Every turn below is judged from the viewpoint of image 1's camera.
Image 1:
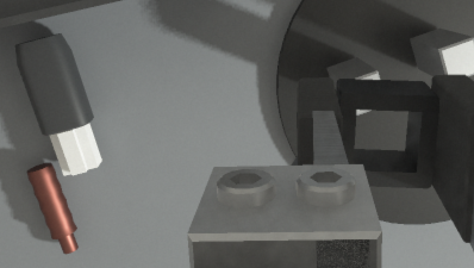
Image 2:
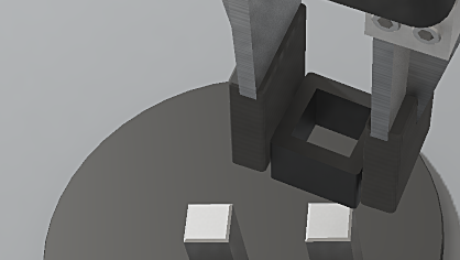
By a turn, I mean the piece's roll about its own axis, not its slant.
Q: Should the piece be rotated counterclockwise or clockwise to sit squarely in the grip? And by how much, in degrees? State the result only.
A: Counterclockwise, 3°
